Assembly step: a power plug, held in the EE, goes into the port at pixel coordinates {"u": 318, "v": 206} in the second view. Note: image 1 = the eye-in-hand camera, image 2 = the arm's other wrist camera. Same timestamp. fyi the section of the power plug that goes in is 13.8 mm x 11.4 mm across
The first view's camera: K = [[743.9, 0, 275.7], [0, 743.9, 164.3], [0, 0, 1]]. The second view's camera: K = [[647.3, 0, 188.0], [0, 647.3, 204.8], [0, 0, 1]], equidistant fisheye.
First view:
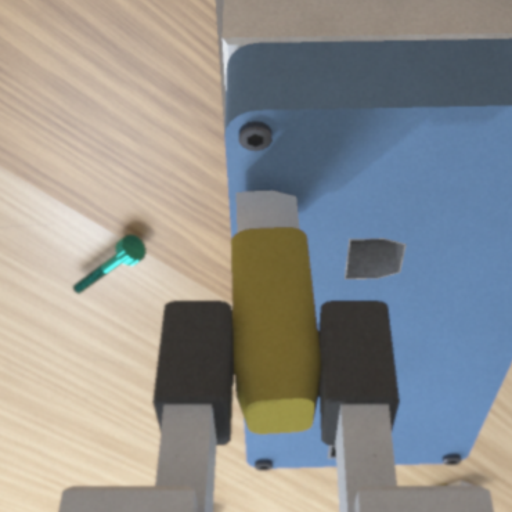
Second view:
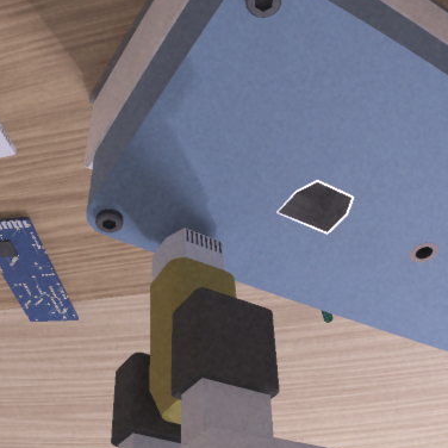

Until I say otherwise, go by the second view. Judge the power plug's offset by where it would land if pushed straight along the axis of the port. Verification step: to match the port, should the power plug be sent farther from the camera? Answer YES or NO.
NO
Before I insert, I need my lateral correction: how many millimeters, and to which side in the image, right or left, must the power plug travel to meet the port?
30 mm, right
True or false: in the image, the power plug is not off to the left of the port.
False
